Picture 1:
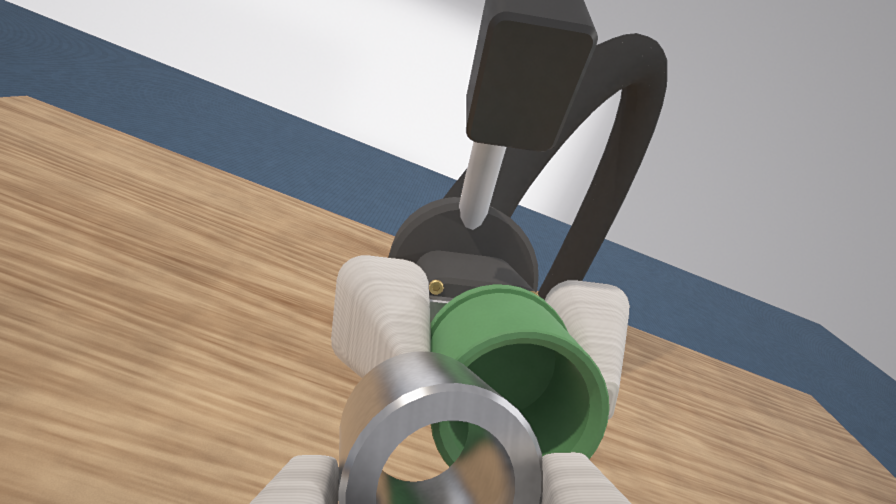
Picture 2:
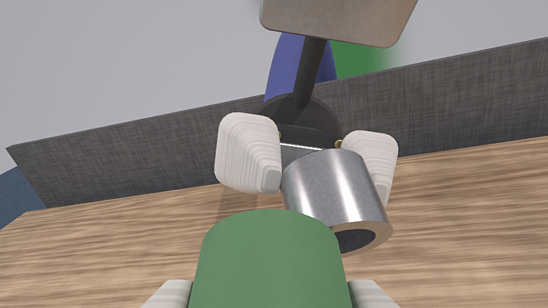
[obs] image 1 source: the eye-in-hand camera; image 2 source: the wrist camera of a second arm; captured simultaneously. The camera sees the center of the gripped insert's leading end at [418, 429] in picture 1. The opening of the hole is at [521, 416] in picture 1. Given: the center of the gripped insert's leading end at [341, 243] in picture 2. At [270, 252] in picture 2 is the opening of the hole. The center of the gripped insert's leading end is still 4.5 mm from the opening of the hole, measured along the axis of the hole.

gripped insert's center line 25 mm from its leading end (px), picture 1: [446, 488]
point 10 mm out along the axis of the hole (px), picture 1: [532, 443]
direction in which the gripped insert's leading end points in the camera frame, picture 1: [-0.22, 0.01, 0.98]
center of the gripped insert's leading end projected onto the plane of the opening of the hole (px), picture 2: [344, 256]
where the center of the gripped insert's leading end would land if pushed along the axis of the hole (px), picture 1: [418, 417]

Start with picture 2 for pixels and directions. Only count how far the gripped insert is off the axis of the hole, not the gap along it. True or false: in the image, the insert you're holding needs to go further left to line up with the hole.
True

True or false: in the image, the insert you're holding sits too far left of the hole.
False

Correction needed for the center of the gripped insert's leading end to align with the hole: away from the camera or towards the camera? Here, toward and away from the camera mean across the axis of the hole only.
towards

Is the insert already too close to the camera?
No

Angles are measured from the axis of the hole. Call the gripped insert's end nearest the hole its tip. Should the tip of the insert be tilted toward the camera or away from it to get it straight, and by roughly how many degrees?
Toward the camera, 14°

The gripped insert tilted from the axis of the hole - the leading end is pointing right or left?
right

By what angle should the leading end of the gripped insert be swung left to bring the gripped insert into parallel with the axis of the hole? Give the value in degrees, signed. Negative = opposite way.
5
